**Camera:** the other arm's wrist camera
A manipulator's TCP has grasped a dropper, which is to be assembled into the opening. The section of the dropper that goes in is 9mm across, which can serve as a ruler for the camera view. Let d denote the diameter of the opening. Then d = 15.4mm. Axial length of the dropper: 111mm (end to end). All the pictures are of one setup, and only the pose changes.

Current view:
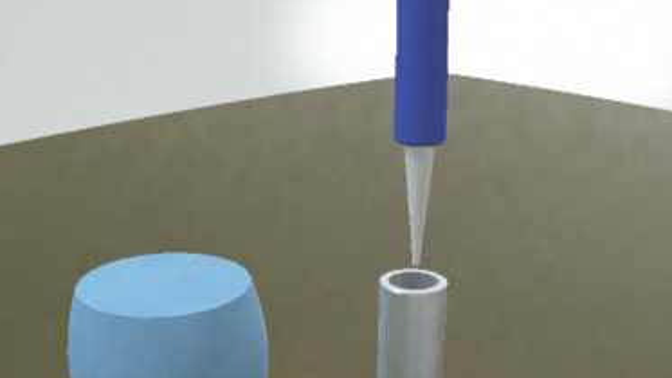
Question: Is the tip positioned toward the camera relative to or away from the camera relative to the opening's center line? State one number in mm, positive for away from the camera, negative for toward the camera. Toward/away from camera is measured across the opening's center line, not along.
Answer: -1.6
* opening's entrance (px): (413, 280)
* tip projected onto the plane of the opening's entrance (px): (415, 282)

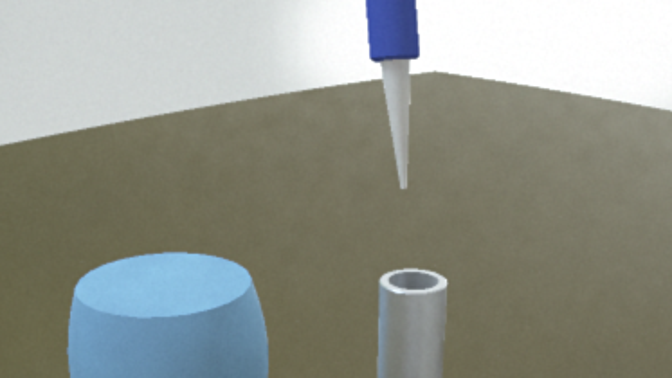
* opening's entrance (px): (413, 280)
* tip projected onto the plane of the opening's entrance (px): (401, 280)

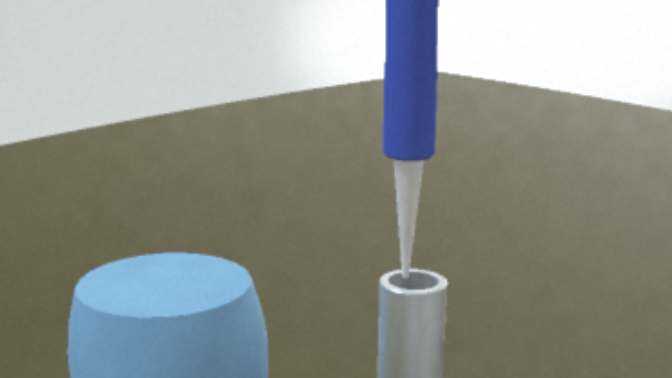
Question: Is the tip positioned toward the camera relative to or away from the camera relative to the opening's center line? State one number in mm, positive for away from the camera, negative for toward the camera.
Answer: -1.2
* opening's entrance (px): (413, 280)
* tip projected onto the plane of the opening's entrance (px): (405, 281)

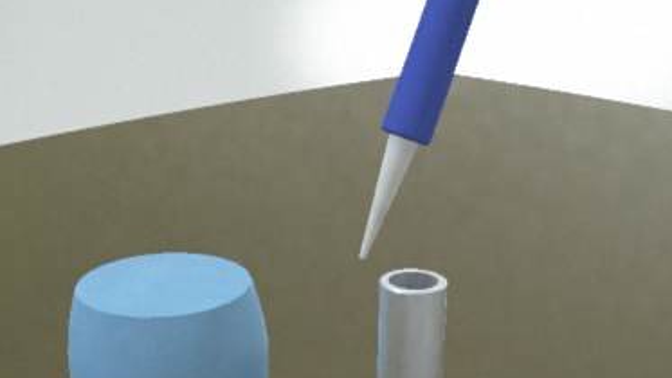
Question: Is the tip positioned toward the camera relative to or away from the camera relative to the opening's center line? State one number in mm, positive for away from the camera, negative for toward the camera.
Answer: -3.6
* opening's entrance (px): (413, 280)
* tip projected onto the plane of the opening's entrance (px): (361, 283)

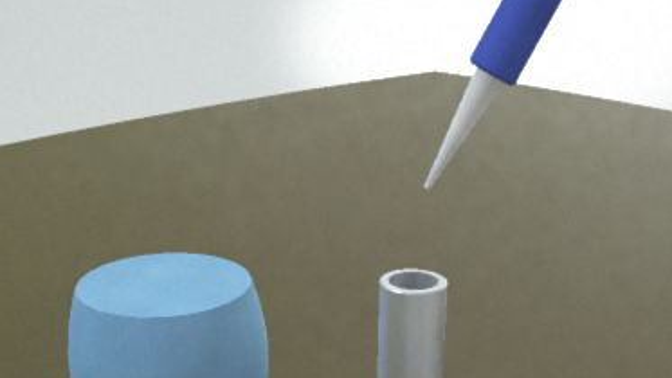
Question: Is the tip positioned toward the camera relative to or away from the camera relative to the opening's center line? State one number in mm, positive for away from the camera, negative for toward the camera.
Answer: -4.8
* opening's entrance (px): (413, 280)
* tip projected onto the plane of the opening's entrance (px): (423, 286)

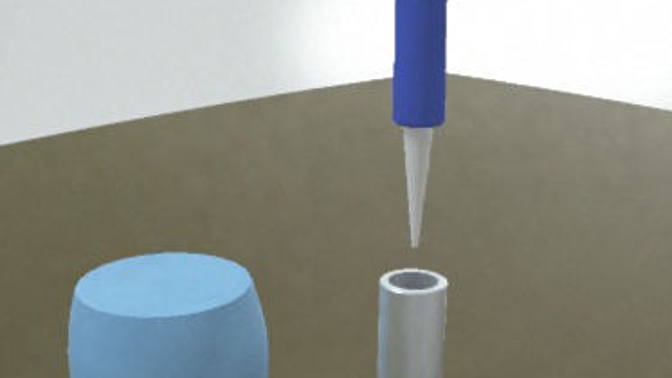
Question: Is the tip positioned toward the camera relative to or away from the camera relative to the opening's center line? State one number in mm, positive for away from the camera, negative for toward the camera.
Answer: 0.0
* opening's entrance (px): (413, 280)
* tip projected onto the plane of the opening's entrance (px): (413, 280)

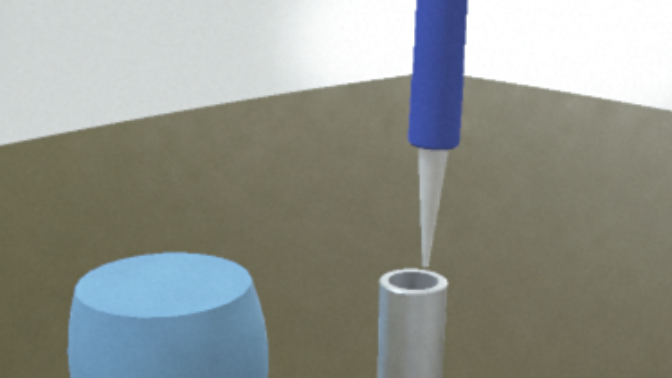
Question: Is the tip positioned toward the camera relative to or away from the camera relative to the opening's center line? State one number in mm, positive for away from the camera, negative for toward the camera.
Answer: 2.4
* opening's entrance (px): (413, 280)
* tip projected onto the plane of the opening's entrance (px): (424, 278)

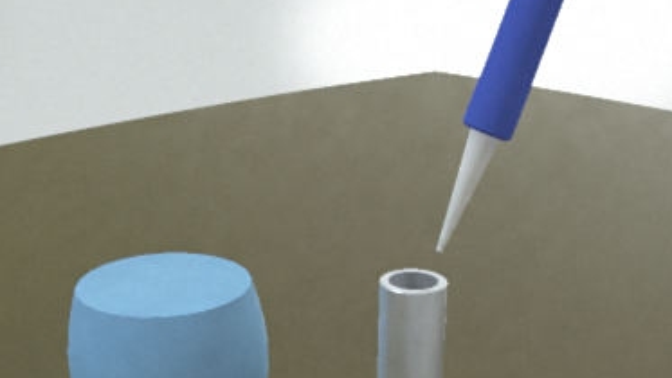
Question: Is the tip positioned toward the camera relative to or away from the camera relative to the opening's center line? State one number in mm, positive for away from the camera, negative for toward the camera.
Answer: -3.3
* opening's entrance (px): (413, 280)
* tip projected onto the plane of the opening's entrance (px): (437, 285)
